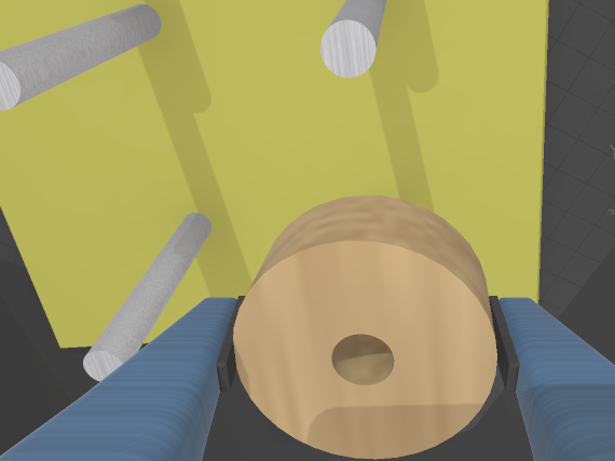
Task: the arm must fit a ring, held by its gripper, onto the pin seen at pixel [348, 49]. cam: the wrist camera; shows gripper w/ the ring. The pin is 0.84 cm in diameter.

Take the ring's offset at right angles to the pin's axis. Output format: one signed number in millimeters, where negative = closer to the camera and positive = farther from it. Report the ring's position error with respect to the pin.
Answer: 37.3
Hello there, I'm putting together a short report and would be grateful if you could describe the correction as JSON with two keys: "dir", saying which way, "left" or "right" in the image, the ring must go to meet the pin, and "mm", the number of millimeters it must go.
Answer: {"dir": "left", "mm": 10.1}
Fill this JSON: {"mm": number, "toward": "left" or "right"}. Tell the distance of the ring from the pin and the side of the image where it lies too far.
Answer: {"mm": 10.1, "toward": "right"}
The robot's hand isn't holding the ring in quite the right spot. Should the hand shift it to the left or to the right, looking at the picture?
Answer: It should shift it to the left.
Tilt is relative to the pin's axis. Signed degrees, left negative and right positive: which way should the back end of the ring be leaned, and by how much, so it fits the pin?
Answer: +2°
